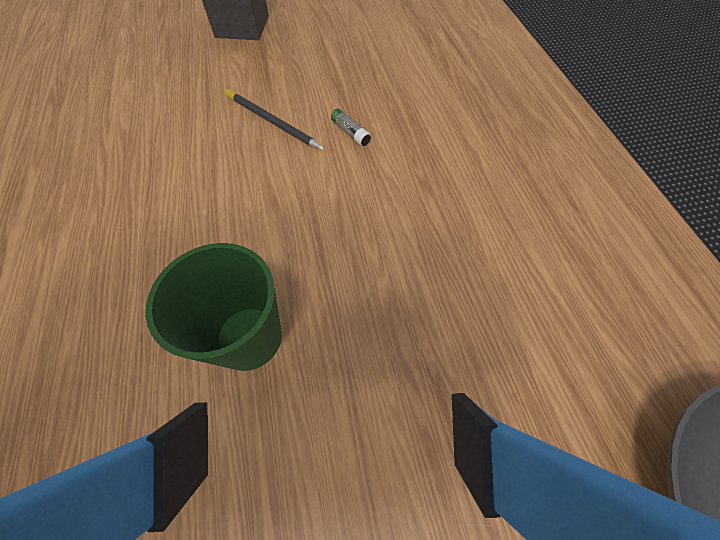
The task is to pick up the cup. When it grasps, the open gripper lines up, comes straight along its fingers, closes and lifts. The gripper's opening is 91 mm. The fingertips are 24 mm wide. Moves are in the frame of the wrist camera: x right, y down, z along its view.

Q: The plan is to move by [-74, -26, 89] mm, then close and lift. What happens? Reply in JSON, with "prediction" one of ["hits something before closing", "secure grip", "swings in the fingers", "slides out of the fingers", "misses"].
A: {"prediction": "secure grip"}
